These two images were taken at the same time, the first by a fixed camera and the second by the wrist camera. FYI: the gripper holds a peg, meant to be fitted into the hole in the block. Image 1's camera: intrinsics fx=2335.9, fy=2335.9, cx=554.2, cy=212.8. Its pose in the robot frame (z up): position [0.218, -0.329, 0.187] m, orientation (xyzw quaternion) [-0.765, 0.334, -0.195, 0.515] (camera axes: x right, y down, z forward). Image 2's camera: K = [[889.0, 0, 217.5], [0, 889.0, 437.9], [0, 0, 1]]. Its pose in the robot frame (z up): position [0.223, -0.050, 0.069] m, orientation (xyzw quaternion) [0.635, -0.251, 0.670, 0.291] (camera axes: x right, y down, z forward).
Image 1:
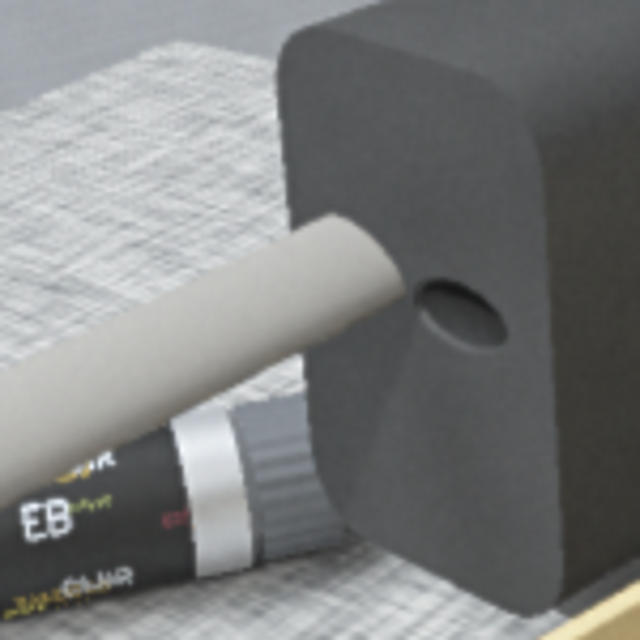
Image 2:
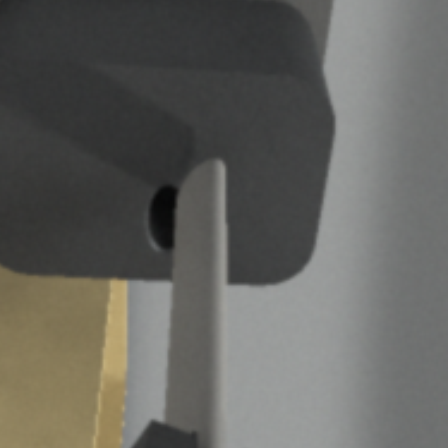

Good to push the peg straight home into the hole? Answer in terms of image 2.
No. Tilt the peg's rear end 3° to the near side, pivoting on its leading end. Roll it 26° counterclockwise, as seen from its rear end. Shift the peg 7 mm left and 10 mm to the far side. Then slide it straight in.
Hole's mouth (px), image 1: (459, 315)
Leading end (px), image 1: (363, 258)
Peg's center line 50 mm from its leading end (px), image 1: (12, 432)
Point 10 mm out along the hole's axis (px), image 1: (395, 345)
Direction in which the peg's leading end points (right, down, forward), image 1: [0.66, -0.34, 0.67]
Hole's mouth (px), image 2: (166, 220)
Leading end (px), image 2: (200, 189)
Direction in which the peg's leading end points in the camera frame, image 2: [0.00, -0.74, 0.67]
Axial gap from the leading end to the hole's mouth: 5 mm
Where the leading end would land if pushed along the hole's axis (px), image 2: (200, 175)
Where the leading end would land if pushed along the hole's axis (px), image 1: (396, 243)
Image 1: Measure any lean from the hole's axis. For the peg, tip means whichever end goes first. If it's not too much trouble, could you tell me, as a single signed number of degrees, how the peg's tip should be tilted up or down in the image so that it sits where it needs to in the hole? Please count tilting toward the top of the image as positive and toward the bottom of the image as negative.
-3°
